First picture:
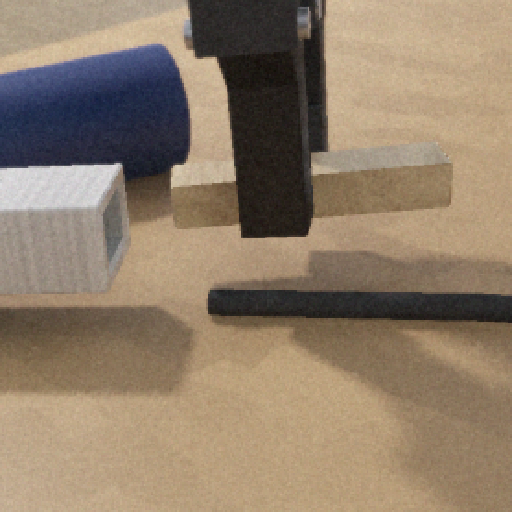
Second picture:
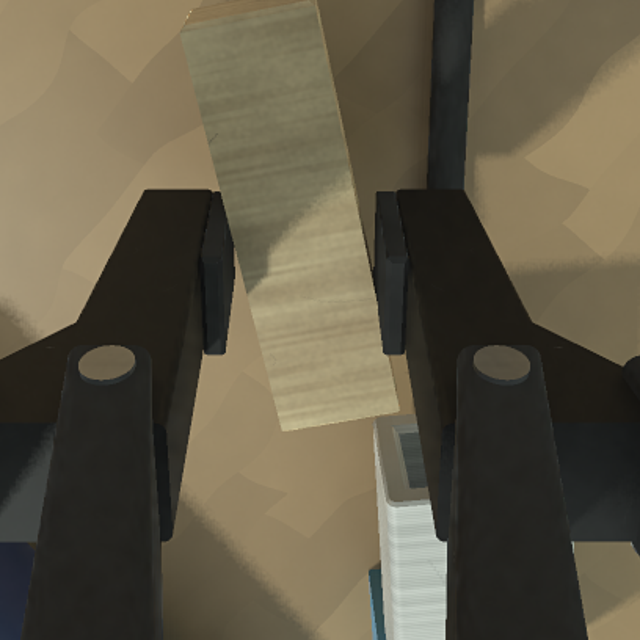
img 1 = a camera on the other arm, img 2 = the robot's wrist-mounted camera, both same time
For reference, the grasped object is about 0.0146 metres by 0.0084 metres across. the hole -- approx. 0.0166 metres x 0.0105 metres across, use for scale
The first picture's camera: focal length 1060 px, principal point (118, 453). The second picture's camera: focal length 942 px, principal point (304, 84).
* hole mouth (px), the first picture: (116, 227)
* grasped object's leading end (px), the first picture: (173, 196)
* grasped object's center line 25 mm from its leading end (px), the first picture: (300, 185)
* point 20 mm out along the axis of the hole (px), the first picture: (222, 223)
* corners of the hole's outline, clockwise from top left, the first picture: (121, 184), (127, 236), (110, 271), (103, 216)
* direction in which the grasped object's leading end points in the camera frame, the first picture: [-0.99, 0.06, 0.11]
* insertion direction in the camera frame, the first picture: [-0.98, -0.02, 0.22]
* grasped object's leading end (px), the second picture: (340, 403)
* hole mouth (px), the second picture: (468, 449)
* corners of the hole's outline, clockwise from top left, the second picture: (398, 428), (521, 418), (543, 472), (409, 484)
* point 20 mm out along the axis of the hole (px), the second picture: (465, 313)
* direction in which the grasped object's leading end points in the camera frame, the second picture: [0.20, 0.93, 0.31]
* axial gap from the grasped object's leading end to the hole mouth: 8.4 mm
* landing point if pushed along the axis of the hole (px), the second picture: (344, 458)
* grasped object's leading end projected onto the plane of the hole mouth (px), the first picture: (131, 198)

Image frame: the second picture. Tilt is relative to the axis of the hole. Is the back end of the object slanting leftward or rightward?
It slants leftward.

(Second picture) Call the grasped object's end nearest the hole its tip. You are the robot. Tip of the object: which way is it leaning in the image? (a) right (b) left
a

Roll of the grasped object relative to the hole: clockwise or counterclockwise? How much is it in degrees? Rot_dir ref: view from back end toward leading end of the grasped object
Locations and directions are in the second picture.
2 degrees clockwise

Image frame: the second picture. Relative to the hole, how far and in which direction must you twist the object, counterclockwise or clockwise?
Twist it 2° counterclockwise.

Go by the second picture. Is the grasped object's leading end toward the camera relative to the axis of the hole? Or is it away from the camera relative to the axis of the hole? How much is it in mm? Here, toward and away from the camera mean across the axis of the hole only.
1.4 mm toward

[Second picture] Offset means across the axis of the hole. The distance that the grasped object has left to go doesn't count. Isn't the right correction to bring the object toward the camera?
No

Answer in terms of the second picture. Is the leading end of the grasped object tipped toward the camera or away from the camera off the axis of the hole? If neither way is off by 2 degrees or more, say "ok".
ok

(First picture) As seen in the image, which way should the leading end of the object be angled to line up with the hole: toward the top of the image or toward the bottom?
top

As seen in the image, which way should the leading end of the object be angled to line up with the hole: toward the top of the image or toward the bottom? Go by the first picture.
top
